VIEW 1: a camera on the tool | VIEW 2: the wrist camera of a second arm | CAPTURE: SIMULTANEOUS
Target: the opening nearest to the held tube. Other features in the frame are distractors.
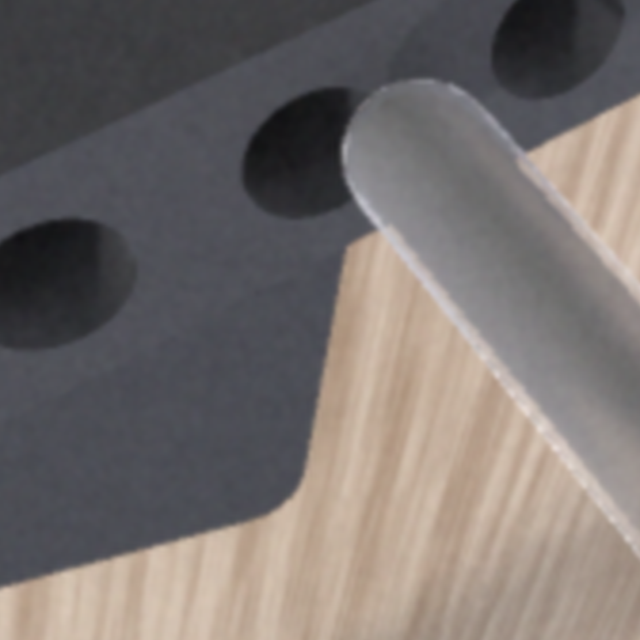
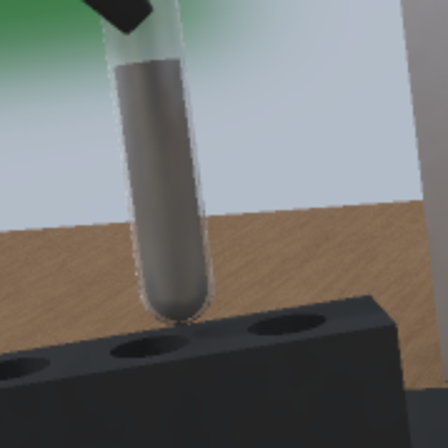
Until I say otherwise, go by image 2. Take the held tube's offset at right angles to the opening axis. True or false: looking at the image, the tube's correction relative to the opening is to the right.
False
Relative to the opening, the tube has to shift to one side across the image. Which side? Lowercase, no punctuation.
left
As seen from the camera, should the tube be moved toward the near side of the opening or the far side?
near
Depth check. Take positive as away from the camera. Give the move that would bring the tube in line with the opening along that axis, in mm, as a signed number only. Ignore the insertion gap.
-3.8
